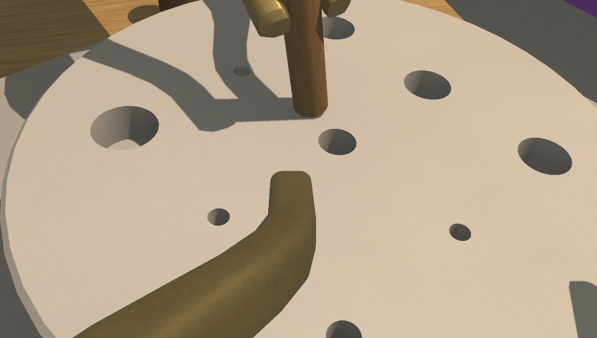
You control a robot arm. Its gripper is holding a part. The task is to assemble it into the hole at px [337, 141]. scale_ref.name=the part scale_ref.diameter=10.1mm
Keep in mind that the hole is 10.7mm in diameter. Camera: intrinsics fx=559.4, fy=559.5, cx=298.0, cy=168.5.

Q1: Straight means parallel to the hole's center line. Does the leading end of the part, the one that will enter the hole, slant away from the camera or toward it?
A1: away
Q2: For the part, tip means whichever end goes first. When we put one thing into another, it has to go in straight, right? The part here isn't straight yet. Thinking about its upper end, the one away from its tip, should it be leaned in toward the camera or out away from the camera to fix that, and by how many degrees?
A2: Out away from the camera, 5.7 degrees.
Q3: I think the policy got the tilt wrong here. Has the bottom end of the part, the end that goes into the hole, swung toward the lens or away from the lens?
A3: away
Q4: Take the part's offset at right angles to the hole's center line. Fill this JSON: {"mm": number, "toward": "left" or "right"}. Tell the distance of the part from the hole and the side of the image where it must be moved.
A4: {"mm": 9, "toward": "right"}
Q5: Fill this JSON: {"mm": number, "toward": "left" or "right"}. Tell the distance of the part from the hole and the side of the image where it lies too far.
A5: {"mm": 9, "toward": "left"}
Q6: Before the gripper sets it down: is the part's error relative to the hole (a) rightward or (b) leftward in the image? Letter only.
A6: b
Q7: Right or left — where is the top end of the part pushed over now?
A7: It is pushed over to the left.
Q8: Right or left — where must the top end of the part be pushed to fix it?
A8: It must be pushed to the right.
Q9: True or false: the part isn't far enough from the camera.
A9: False
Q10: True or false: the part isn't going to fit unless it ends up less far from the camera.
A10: True
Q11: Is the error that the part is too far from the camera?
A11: Yes
